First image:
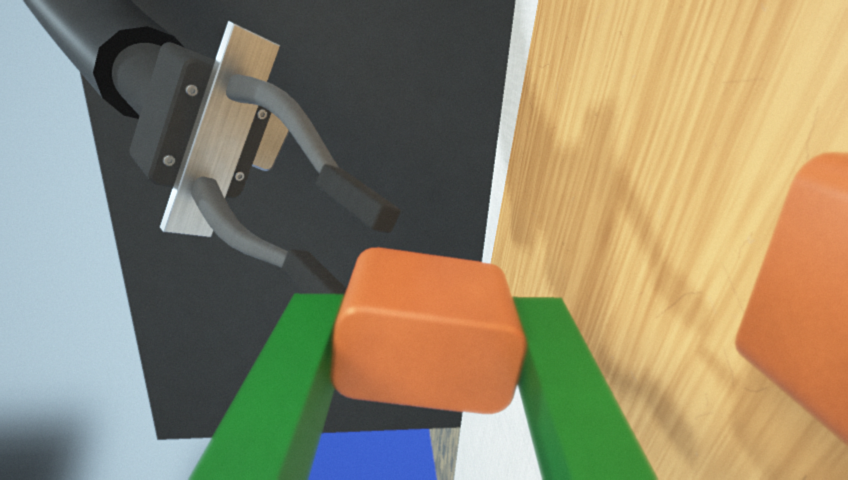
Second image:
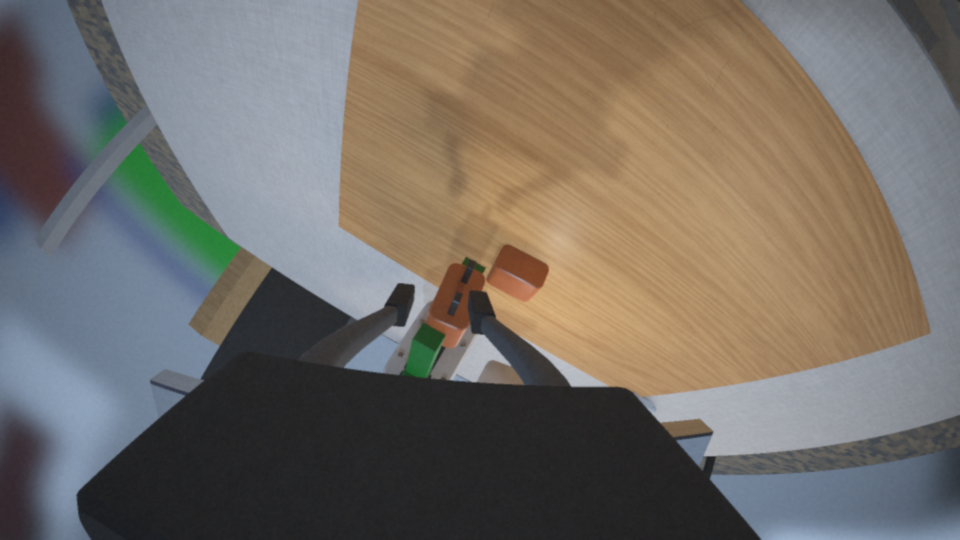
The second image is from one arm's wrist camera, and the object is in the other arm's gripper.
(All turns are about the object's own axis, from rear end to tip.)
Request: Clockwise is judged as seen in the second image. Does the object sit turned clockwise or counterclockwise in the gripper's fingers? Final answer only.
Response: counterclockwise
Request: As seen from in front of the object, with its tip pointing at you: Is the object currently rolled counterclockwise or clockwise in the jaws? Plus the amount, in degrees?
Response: counterclockwise, 8 degrees
